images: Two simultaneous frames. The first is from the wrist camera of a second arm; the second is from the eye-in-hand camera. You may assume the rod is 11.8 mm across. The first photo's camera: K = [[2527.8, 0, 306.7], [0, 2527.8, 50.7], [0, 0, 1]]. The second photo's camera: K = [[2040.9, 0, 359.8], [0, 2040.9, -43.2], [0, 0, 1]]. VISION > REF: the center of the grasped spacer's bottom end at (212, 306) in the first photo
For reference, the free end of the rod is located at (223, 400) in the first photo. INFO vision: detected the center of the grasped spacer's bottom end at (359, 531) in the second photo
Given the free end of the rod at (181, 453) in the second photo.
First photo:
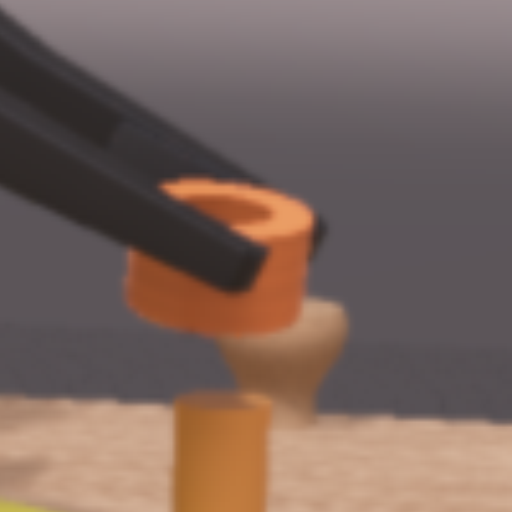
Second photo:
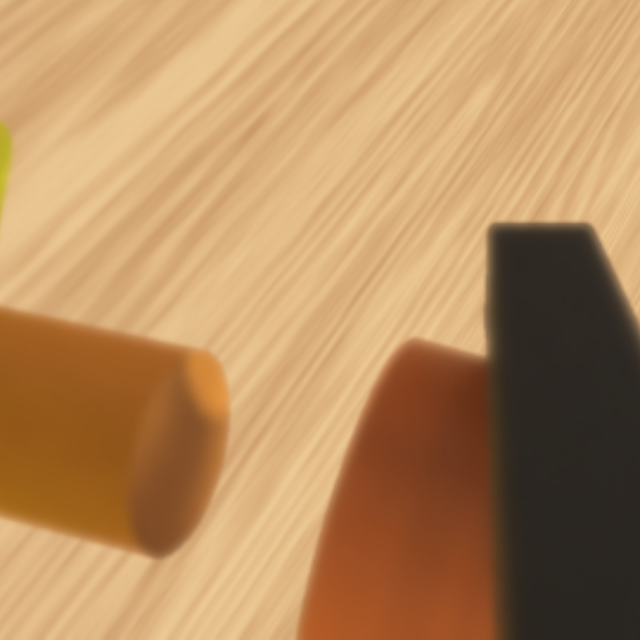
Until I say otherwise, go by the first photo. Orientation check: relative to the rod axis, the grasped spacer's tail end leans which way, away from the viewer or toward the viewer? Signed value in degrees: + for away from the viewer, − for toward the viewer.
-10

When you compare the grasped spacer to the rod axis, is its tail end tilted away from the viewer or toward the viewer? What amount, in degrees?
10 deg toward

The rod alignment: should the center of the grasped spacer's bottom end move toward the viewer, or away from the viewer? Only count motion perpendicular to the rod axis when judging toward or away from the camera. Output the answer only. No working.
away

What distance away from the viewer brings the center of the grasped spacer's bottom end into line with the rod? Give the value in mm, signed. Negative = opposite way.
0.8

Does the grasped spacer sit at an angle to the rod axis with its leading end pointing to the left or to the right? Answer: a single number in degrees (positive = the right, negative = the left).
-4

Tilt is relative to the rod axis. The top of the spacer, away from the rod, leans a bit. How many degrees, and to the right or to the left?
4° to the right
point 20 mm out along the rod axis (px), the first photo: (228, 239)
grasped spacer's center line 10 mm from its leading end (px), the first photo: (221, 228)
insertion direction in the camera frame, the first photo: [-0.04, 1.00, 0.05]
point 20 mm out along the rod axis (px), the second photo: (509, 532)
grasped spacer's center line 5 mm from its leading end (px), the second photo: (446, 558)
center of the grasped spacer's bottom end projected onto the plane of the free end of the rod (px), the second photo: (169, 484)
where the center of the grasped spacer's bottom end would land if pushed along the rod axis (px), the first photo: (209, 401)

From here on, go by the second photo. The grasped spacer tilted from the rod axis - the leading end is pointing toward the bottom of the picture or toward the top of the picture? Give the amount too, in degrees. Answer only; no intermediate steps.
3 deg up

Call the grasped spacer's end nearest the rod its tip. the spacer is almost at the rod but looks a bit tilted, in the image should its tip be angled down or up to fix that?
its tip should be angled down.
